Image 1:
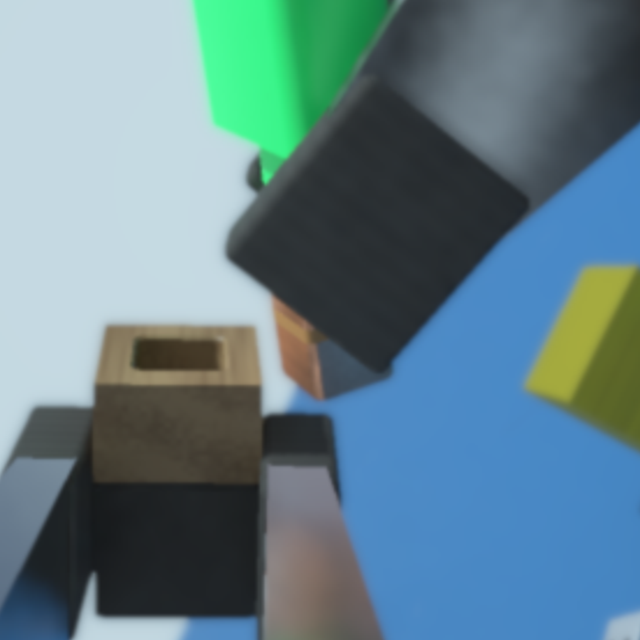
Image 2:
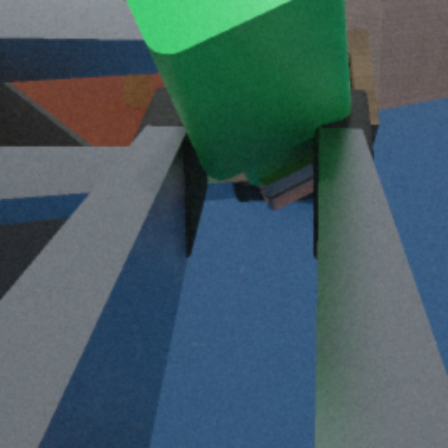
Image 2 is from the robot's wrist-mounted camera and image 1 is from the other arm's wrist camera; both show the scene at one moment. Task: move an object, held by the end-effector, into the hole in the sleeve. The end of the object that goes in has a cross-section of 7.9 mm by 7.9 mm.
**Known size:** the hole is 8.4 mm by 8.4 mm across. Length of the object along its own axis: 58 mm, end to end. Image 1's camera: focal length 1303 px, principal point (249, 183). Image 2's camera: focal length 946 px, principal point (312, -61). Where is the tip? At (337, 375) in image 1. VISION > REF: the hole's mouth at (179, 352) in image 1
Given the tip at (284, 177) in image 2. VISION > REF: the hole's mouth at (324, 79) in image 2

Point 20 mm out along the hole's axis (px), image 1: (182, 144)
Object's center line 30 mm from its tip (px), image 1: (290, 45)
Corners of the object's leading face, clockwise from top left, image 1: (278, 373), (355, 347), (399, 377), (318, 405)
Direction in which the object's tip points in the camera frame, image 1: [0.15, 0.95, 0.29]
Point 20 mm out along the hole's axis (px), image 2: (325, 41)
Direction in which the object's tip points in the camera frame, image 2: [0.06, 0.54, 0.84]
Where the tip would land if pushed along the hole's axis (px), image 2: (284, 178)
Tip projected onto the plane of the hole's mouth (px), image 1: (337, 384)

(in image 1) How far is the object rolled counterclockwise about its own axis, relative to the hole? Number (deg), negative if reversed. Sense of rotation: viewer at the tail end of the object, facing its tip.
+22

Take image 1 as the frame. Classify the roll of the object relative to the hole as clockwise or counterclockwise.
Counterclockwise

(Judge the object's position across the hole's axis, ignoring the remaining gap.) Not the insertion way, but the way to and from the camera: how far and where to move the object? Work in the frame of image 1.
6.5 mm farther from the camera

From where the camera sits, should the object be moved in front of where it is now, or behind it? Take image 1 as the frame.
behind

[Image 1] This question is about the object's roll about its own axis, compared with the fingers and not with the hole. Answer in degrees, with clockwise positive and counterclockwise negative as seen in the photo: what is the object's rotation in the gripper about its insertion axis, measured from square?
-27°

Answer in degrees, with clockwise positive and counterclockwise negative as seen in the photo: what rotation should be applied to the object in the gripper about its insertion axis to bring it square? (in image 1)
+27°

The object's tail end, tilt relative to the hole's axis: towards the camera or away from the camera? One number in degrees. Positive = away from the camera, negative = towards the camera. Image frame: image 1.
-3

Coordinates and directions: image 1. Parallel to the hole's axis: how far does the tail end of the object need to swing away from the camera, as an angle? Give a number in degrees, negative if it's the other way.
+3

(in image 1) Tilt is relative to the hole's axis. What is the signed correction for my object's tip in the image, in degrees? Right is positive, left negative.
-10°

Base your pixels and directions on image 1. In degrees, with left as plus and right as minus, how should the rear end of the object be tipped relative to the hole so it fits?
-10°

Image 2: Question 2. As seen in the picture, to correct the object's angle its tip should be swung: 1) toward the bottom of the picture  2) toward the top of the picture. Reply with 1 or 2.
2

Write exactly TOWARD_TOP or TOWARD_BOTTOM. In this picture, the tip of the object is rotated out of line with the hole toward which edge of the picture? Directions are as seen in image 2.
TOWARD_BOTTOM
